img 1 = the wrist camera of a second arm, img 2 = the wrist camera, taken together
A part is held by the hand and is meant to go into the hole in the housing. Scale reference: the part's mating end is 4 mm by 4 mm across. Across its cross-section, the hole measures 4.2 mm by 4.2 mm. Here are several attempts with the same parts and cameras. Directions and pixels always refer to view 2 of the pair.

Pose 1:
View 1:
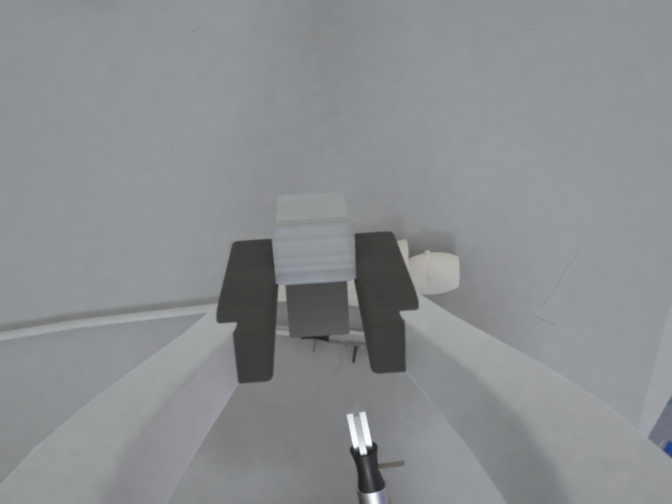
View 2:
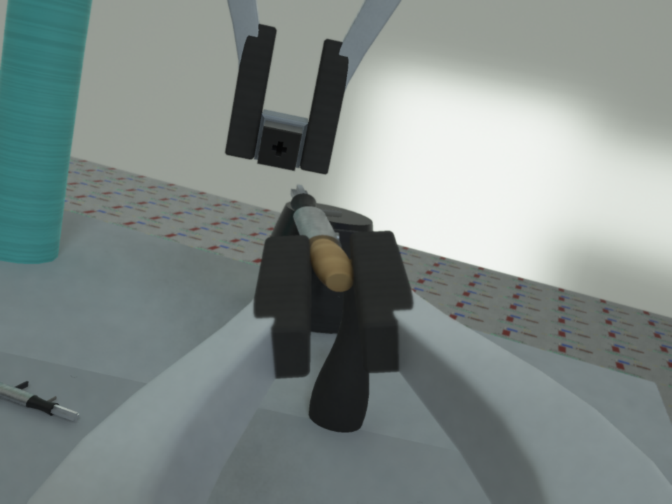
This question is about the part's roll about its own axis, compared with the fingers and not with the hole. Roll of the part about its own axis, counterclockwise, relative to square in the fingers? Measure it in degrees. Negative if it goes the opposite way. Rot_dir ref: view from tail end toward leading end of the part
-12

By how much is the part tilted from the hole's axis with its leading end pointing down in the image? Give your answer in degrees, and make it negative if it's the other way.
-2

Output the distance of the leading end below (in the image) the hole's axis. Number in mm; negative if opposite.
+6.3

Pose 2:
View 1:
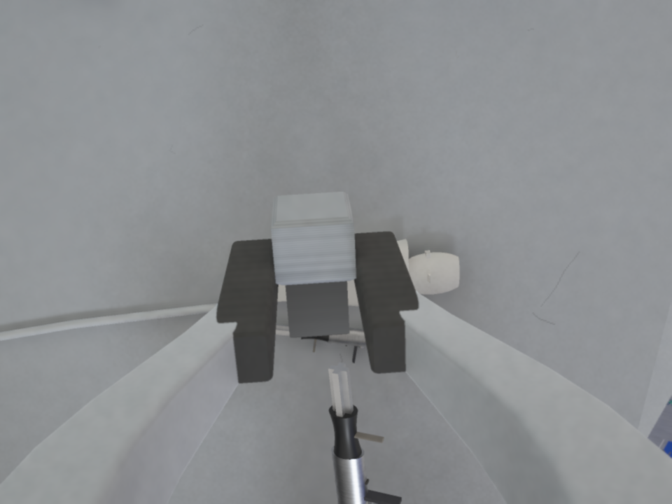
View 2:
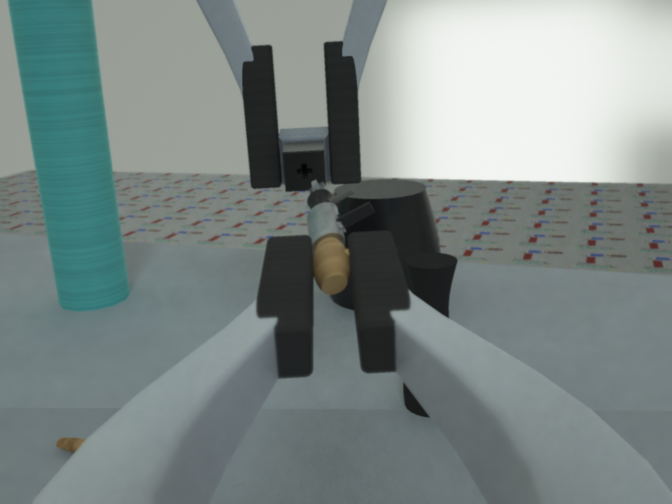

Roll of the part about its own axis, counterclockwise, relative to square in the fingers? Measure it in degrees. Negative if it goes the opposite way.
+25

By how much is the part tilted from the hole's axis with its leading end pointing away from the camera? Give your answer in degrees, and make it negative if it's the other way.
0

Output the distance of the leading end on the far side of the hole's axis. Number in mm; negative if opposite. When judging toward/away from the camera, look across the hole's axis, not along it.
+0.7

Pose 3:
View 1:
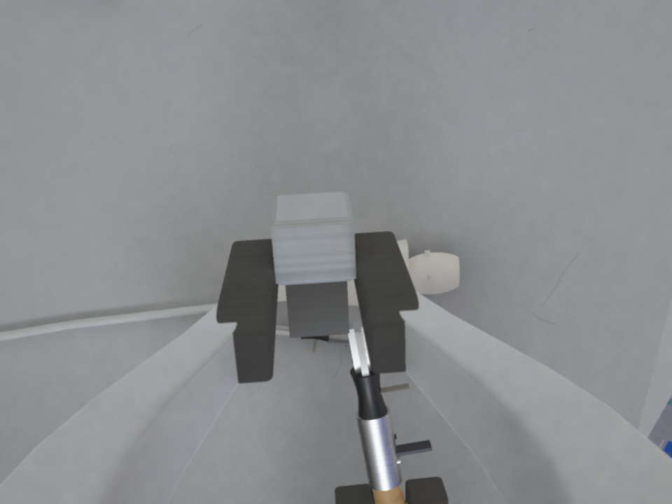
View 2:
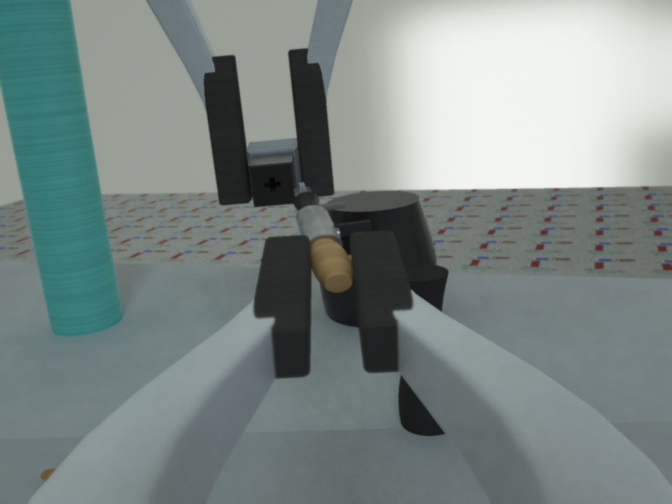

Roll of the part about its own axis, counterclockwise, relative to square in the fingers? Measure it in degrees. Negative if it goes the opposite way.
+2

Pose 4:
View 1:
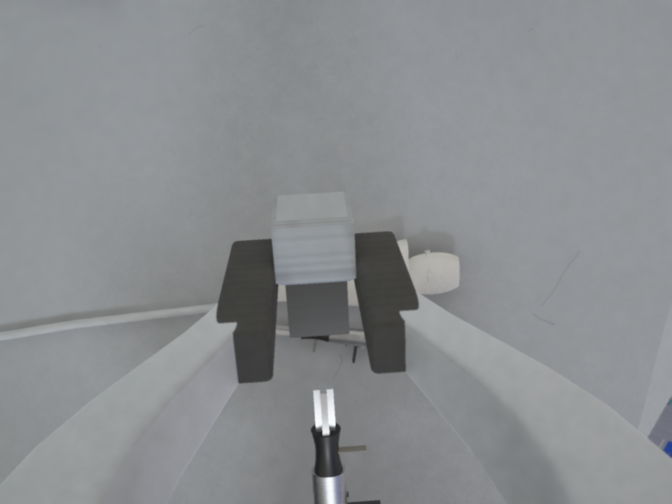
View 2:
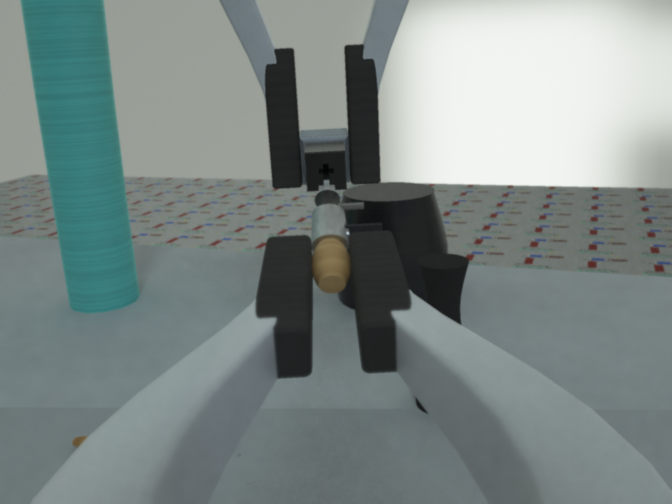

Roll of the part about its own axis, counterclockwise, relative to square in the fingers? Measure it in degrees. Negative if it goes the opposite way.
0

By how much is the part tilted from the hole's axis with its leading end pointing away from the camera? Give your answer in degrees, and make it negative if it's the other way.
0

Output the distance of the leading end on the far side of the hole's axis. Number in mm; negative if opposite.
0.0

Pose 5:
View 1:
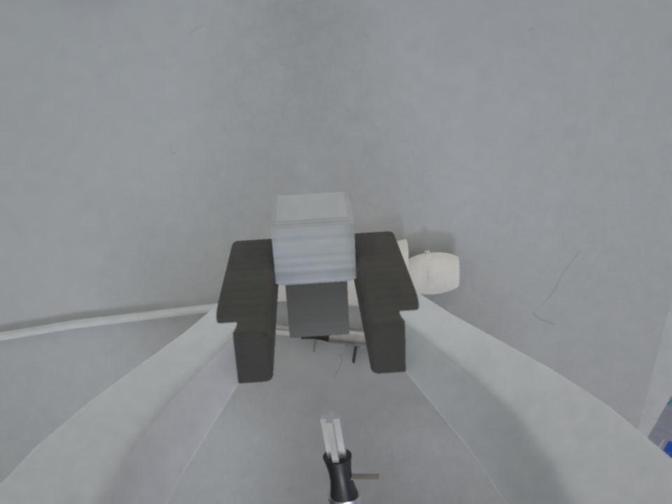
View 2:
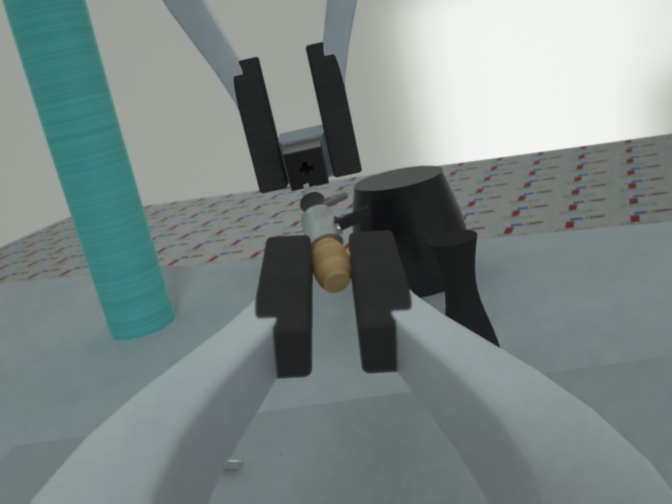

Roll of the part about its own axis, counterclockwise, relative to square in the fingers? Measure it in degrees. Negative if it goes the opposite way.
+21

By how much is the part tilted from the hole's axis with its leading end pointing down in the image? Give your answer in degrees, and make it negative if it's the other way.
+1

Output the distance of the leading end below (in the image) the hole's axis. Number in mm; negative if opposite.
-0.5
